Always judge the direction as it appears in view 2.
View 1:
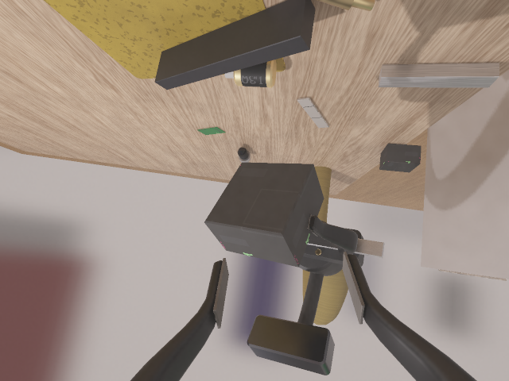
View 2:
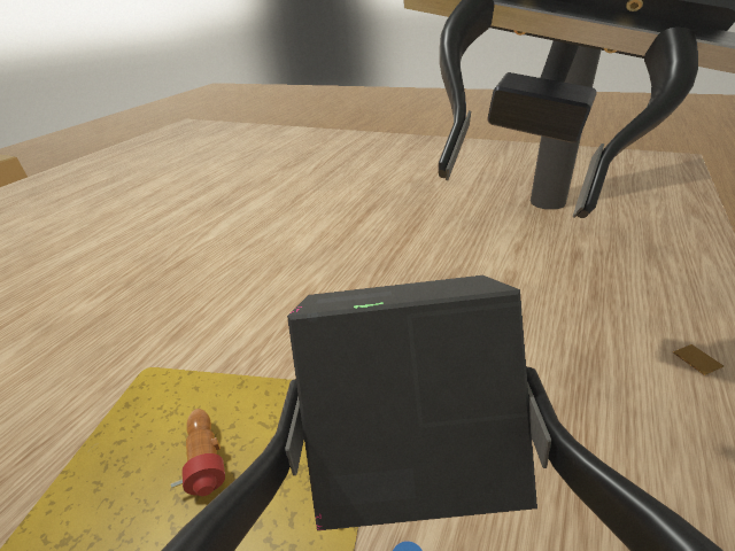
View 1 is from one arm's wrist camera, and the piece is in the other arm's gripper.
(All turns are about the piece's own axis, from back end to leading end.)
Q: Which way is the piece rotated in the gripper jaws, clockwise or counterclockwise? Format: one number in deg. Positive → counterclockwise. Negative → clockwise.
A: 2.1
